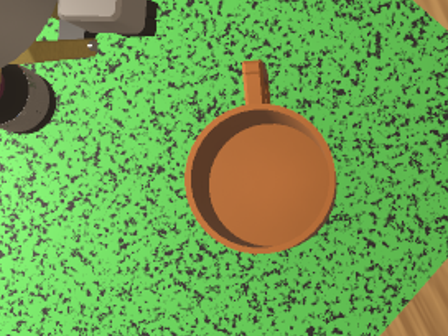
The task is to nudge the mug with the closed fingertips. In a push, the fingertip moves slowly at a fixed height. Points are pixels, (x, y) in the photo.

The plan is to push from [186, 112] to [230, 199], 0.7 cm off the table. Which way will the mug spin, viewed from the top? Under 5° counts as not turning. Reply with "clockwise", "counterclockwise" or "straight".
counterclockwise

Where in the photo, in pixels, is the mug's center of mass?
[265, 173]

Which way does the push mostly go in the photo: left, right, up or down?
down
